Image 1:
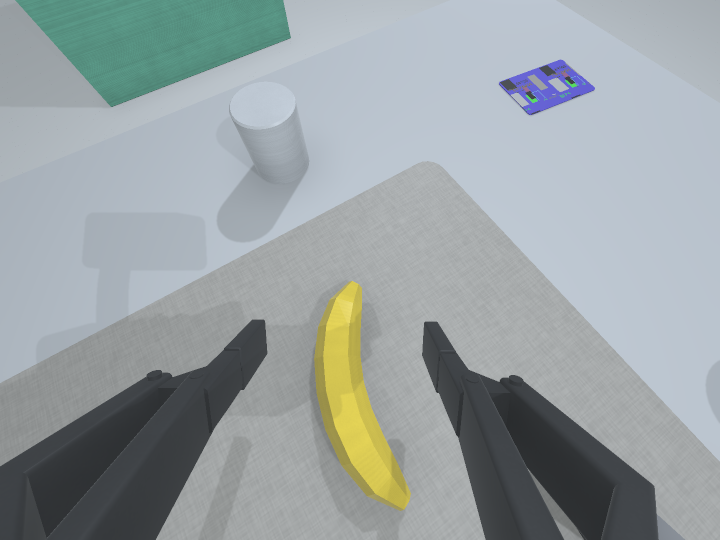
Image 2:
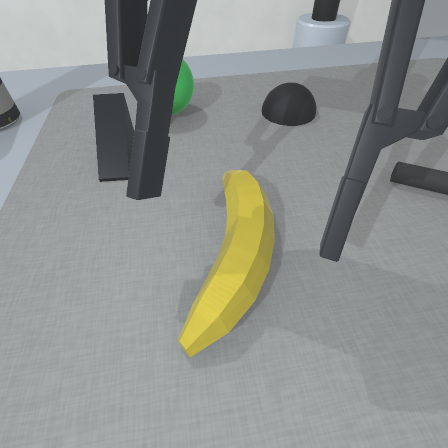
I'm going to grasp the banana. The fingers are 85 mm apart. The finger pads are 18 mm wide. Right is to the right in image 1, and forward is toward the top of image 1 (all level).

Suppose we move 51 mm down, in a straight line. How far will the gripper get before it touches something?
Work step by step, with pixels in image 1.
Path of the gripper's tip: (344, 338) to (348, 349)
Height above the table: 51 mm to 0 mm
After 46 mm, a finger hits the table at (418, 362).
Answer: About 46 mm

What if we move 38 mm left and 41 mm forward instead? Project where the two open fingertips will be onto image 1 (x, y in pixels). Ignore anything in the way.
(211, 268) and (353, 269)

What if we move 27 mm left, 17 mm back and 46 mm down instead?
(244, 373) and (370, 375)
